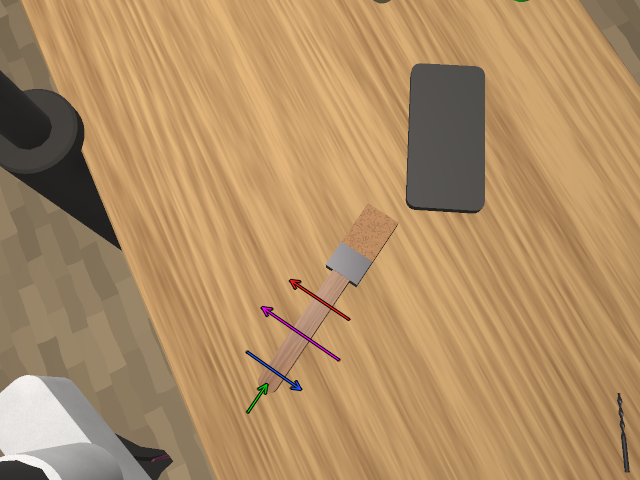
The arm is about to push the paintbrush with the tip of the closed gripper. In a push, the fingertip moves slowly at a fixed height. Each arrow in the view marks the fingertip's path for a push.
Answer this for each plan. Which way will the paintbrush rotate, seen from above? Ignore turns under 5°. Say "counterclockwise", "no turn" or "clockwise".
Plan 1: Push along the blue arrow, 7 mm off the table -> counterclockwise
